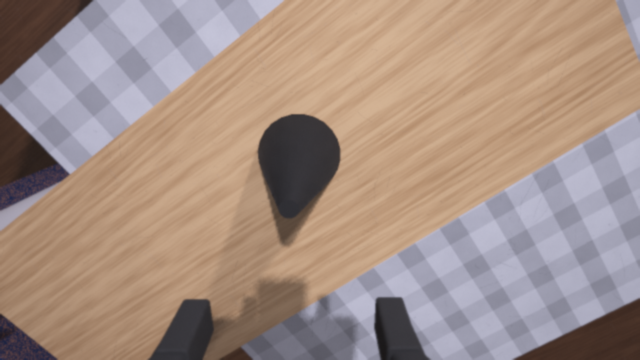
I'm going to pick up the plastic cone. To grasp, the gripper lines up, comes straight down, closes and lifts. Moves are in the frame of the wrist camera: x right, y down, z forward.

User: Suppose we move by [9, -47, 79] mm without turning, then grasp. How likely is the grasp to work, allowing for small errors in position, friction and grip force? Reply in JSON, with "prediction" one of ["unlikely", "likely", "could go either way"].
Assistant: {"prediction": "unlikely"}

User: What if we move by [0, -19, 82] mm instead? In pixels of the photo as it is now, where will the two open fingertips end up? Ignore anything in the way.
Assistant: [254, 229] and [352, 228]

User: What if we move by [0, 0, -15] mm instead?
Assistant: [197, 333] and [381, 331]

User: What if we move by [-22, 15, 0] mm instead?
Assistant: [152, 356] and [314, 354]

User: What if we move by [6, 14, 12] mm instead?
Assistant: [236, 339] and [383, 337]

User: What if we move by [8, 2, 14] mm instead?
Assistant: [244, 306] and [389, 304]

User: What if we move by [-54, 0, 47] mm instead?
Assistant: [133, 278] and [250, 276]

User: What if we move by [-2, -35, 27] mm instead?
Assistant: [227, 210] and [361, 209]
